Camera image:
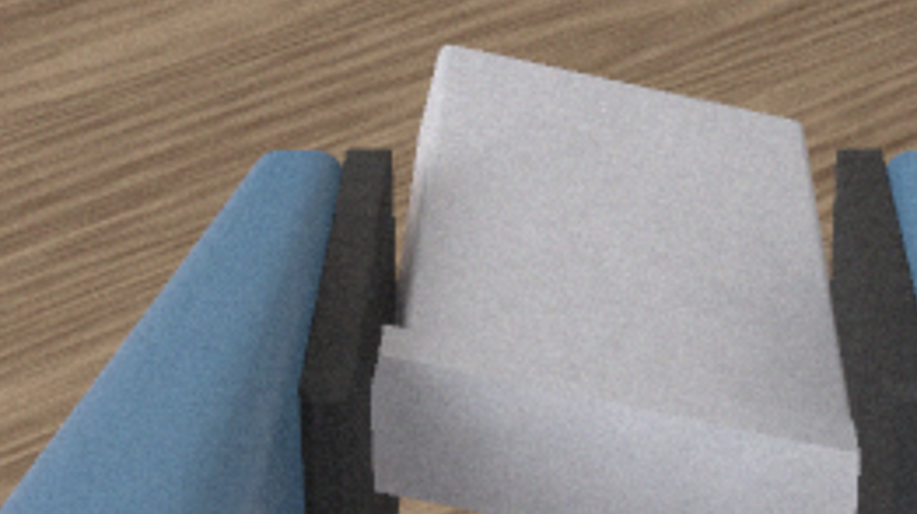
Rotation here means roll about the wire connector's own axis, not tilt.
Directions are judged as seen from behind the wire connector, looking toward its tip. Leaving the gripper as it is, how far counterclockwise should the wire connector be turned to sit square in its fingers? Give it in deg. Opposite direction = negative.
14
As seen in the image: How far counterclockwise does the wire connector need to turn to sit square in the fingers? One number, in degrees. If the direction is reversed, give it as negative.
14
